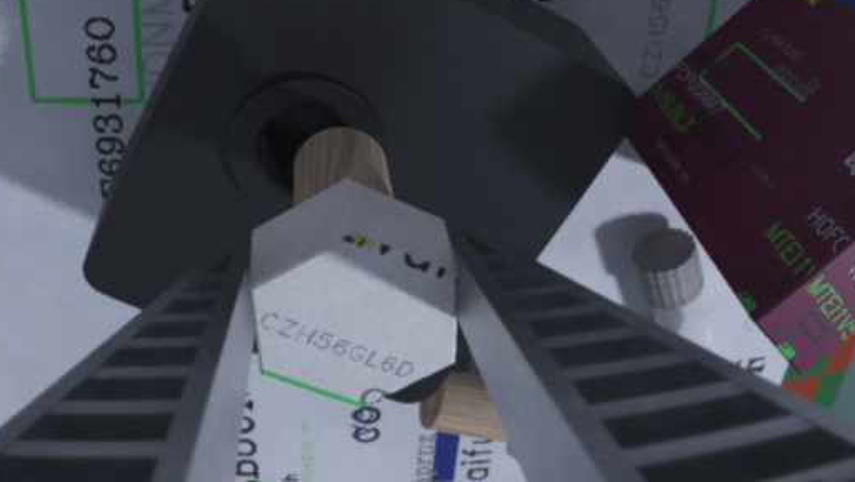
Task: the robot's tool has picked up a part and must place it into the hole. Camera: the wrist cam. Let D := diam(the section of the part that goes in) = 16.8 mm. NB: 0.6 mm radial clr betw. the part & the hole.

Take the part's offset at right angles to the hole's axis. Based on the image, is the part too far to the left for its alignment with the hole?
No

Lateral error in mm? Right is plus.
6 mm
